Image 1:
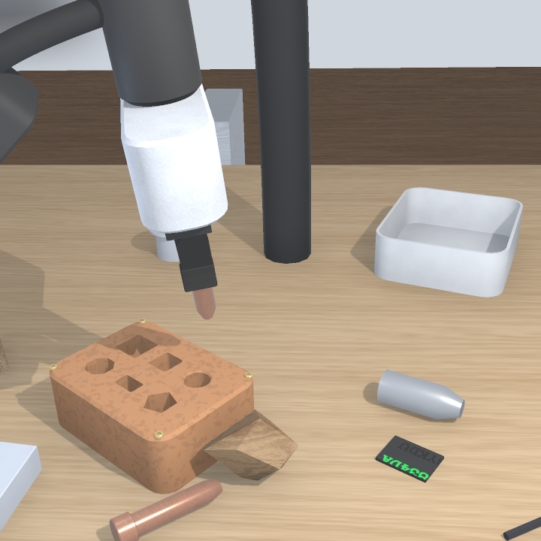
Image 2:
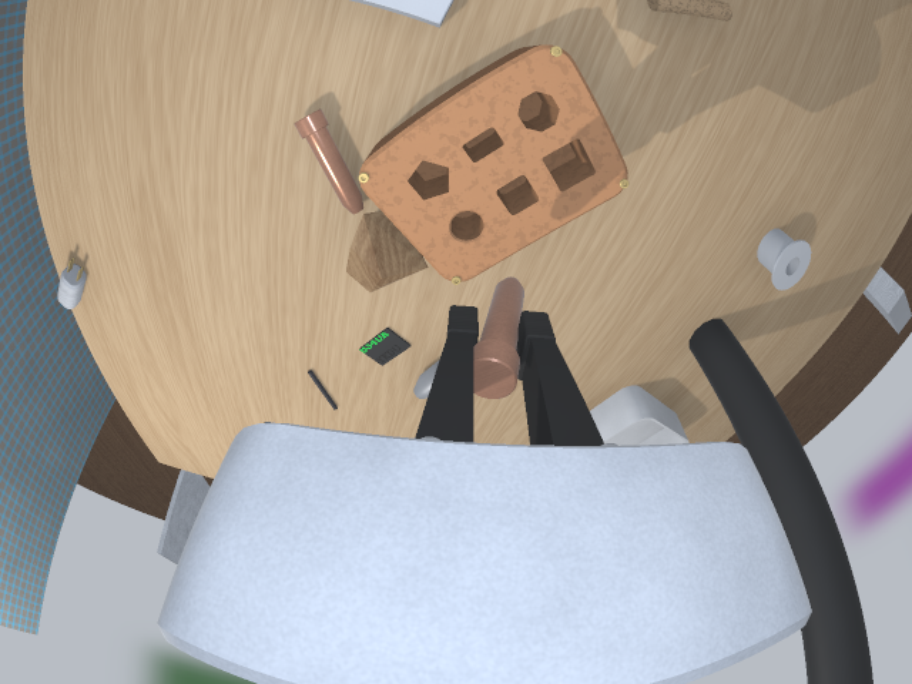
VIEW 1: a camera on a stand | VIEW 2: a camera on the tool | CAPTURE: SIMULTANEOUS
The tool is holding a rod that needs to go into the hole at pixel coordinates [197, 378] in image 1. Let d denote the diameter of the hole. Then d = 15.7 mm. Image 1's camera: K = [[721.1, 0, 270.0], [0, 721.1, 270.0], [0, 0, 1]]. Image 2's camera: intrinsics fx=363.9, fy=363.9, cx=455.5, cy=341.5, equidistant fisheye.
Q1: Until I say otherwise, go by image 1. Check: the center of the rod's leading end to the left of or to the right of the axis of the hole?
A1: right

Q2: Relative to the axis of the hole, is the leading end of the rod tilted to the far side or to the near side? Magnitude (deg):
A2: far side, 17 degrees

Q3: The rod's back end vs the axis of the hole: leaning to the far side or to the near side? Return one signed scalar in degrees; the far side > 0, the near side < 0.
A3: -17

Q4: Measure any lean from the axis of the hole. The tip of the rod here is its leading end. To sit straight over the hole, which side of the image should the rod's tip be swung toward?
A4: Left

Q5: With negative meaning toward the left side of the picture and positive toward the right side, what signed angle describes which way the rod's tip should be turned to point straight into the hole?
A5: -5°

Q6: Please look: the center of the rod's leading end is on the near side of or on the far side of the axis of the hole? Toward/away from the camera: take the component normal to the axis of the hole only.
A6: far side
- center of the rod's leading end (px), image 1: (207, 315)
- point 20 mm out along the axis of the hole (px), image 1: (194, 350)
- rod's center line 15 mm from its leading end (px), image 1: (204, 297)
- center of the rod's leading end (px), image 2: (511, 284)
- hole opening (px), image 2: (467, 226)
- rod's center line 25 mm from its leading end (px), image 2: (504, 315)
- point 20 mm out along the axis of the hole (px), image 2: (471, 246)
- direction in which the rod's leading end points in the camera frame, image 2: [0.23, -0.58, 0.78]
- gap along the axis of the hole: 33 mm
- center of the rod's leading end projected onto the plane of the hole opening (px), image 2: (499, 246)
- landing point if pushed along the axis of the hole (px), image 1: (210, 361)
